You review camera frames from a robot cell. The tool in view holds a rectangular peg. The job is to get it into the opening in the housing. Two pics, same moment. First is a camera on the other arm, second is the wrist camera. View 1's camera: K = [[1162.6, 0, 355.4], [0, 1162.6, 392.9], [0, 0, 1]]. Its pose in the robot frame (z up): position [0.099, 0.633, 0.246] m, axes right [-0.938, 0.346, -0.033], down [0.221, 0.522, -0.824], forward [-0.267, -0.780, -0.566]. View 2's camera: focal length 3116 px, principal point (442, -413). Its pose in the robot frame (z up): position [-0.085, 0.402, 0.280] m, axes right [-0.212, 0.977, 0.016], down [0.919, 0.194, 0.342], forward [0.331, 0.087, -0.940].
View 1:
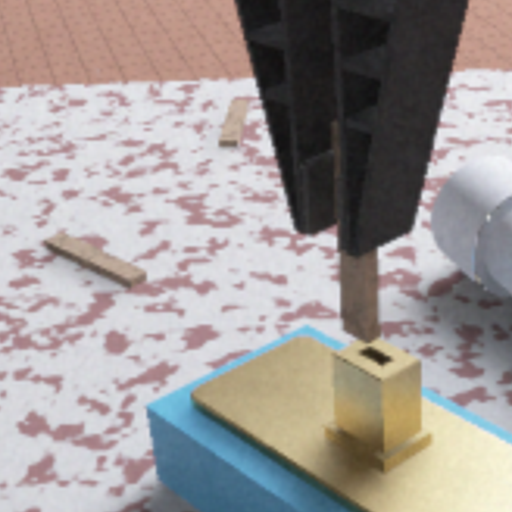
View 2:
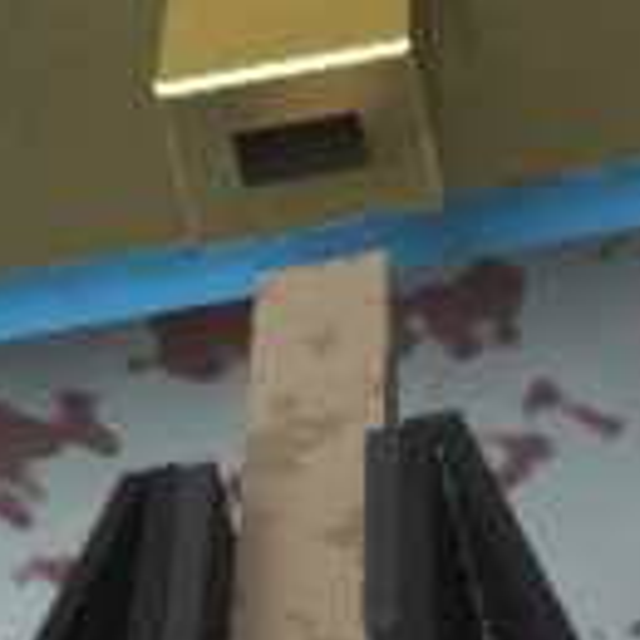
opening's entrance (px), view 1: (375, 355)
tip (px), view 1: (361, 336)
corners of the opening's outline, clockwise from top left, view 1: (356, 352), (369, 345), (395, 359), (382, 366)
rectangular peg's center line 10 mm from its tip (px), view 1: (359, 297)
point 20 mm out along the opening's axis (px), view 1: (373, 280)
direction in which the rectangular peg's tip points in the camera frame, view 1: [0.03, 0.82, 0.57]
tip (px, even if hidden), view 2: (328, 284)
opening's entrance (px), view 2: (301, 150)
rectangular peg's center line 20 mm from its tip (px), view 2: (321, 473)
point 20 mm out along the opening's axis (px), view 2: (292, 320)
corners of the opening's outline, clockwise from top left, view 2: (230, 134), (359, 110), (372, 166), (244, 189)
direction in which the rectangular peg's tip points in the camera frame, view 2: [-0.02, -0.34, 0.94]
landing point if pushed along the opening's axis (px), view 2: (330, 216)
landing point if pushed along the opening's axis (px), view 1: (362, 366)
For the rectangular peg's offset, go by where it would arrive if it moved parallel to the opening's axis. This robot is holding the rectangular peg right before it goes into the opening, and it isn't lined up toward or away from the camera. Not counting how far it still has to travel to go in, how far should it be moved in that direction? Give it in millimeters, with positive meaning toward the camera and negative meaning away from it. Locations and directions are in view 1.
-4.3 mm
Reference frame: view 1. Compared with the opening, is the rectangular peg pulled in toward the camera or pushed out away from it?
Pulled in
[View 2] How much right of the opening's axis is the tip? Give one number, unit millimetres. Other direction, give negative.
2.1
